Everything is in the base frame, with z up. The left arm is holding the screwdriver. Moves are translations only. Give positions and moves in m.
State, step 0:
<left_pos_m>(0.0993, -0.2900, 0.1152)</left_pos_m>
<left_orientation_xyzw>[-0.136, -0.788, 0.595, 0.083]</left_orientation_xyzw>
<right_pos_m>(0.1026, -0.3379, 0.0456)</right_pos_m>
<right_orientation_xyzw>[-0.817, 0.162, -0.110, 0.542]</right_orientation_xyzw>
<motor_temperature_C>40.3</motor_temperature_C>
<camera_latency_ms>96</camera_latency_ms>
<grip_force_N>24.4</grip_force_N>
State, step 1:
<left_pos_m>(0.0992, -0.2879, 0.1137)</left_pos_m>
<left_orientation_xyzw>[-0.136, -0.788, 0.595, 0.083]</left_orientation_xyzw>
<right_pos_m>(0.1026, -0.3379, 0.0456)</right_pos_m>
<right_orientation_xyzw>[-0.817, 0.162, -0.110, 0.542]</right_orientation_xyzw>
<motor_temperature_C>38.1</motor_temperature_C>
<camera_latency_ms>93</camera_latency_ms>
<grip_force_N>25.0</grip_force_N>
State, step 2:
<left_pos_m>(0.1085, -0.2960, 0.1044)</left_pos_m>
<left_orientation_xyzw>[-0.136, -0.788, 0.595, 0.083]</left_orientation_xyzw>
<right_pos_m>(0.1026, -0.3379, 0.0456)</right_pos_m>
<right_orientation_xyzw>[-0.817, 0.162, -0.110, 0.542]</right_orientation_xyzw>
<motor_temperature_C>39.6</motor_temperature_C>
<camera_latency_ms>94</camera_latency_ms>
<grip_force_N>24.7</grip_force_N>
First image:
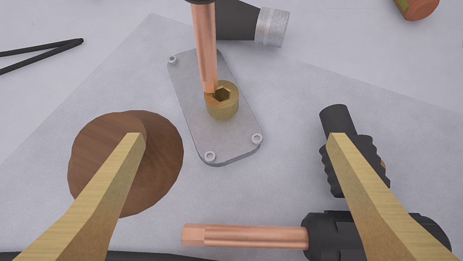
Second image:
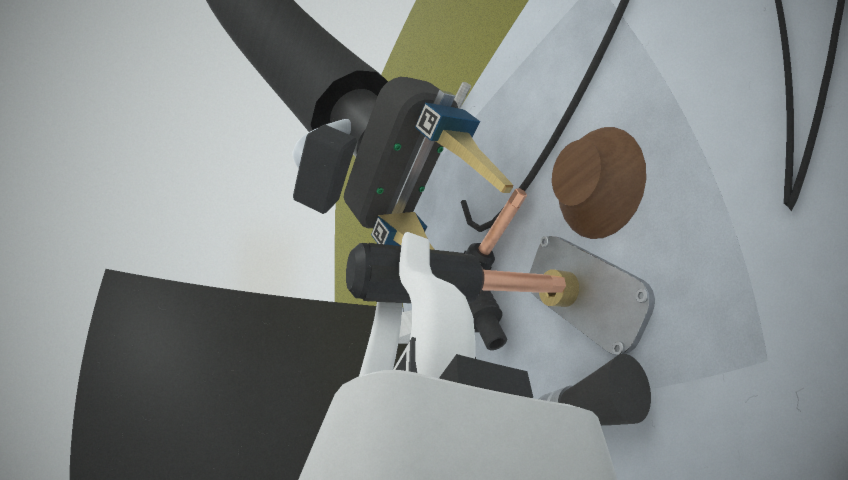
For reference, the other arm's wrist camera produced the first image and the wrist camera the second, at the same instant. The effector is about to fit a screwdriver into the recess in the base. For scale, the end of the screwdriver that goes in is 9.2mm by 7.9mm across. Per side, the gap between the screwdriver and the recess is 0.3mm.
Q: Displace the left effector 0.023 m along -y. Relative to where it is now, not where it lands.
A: (0.0000, -0.0230, 0.0000)
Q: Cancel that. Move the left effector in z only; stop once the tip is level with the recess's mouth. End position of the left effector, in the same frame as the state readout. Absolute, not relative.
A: (0.1085, -0.2960, 0.1041)
